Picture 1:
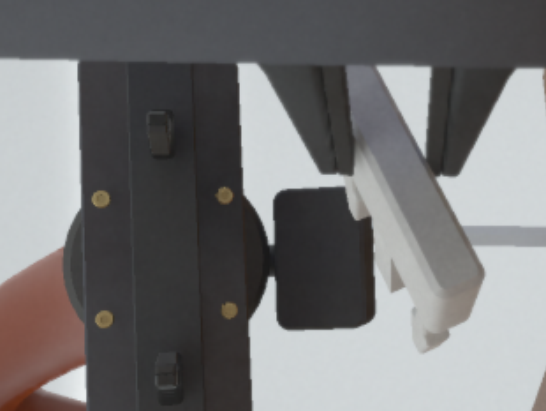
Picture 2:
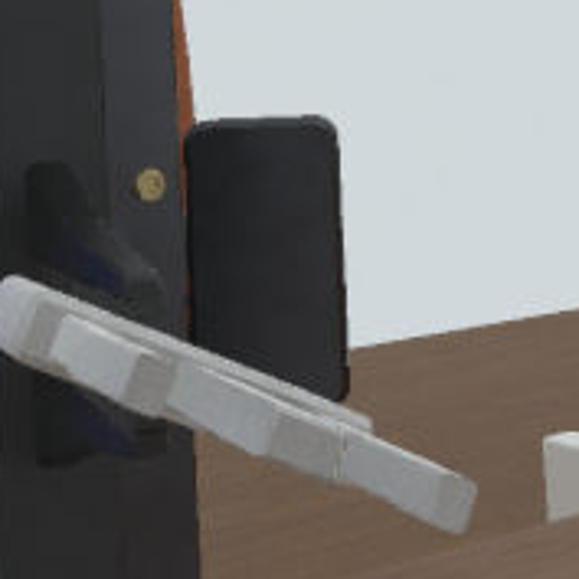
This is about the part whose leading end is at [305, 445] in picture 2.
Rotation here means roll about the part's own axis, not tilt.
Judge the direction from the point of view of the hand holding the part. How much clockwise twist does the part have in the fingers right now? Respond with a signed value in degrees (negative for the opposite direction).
-26
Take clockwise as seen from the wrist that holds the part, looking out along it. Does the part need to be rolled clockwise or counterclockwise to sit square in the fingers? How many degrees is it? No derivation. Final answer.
Clockwise, 26°
